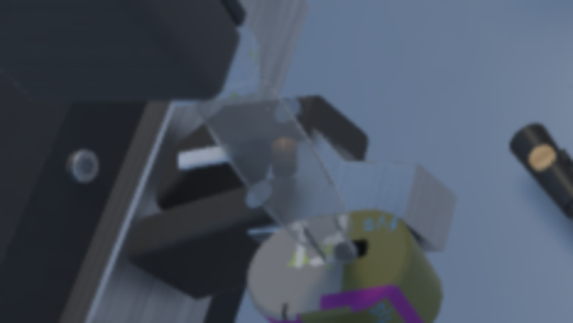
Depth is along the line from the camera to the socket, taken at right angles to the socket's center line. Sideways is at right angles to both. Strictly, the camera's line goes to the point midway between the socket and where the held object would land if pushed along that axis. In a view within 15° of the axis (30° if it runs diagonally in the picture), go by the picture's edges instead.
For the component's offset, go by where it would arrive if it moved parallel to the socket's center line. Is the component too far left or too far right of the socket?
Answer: left

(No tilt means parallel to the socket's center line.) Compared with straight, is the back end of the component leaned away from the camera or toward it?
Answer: Toward the camera

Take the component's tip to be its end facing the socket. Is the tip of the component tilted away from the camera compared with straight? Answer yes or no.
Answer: yes

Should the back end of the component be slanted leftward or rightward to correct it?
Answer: It should be slanted leftward.

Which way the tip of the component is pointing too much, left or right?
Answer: It points too much to the left.
